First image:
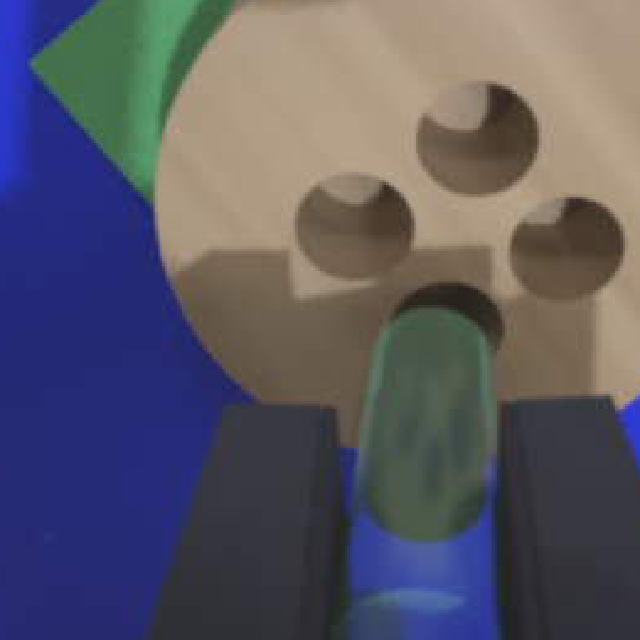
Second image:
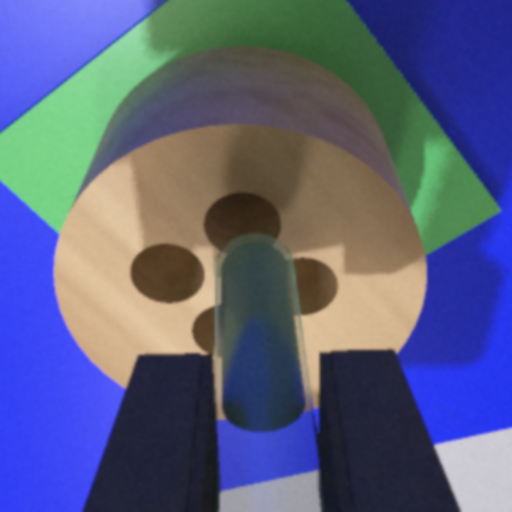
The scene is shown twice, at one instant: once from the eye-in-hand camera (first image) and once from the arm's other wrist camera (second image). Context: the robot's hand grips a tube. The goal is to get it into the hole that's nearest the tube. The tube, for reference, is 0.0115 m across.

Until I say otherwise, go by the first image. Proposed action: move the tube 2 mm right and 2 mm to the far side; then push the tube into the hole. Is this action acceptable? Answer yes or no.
No. Swing the tube's tail end 2° right and 4° to the far side, pivoting on its tip. Then make that move, and guide it straight in.
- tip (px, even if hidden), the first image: (431, 354)
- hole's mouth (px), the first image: (446, 331)
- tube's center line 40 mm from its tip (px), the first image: (418, 624)
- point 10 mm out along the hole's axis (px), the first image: (450, 383)
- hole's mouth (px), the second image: (242, 225)
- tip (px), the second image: (253, 261)
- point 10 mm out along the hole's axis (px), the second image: (241, 266)
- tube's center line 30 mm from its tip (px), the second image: (266, 450)
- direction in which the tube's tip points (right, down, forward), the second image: [-0.05, -0.50, 0.87]
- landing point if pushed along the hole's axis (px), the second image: (253, 233)
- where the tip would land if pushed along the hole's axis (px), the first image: (430, 319)
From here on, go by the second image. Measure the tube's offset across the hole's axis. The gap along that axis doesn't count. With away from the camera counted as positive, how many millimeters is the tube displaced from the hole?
1 mm
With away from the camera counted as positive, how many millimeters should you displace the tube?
-1 mm
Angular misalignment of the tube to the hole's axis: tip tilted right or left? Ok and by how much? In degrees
left, 3°
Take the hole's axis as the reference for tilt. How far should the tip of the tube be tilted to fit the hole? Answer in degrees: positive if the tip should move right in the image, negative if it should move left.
+3°
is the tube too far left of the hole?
no
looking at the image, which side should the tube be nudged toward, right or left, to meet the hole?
left
